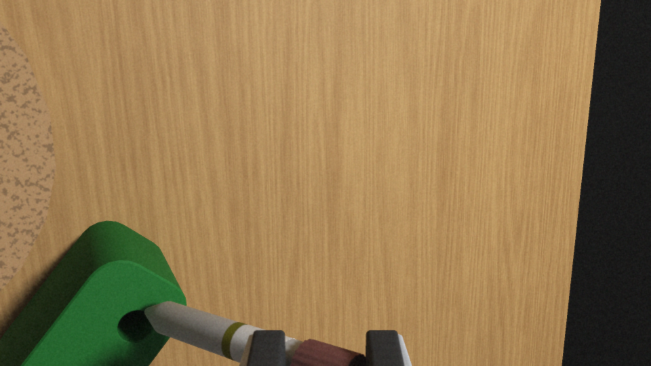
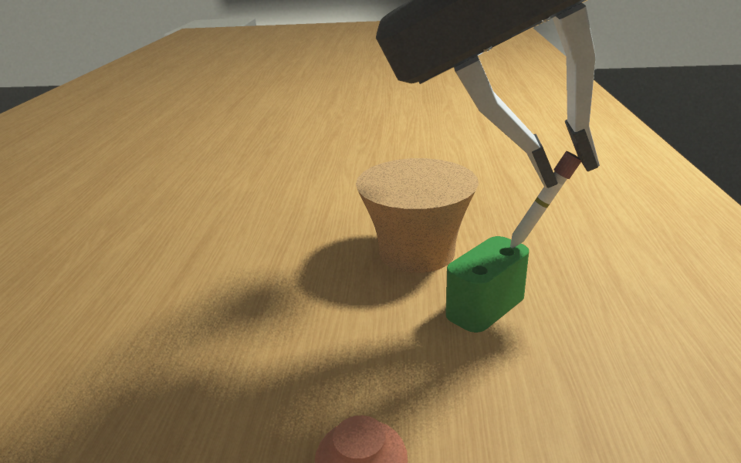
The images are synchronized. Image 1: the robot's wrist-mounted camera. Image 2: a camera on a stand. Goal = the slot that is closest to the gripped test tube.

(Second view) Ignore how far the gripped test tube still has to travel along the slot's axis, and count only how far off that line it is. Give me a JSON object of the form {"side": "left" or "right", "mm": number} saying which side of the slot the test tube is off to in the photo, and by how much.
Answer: {"side": "right", "mm": 3}
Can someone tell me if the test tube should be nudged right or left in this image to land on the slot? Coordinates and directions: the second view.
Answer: It should be nudged left.
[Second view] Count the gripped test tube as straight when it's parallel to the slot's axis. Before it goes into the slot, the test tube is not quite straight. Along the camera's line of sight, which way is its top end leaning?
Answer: Away from the camera
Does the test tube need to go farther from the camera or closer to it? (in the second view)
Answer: Closer to the camera, by 5 mm.
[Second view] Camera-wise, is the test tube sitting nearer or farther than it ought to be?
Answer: farther
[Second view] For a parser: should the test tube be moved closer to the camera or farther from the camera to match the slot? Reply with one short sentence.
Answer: It should be moved closer to the camera.
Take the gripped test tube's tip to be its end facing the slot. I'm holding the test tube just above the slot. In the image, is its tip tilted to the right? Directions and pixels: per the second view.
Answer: No
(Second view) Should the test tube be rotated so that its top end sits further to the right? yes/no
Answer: no
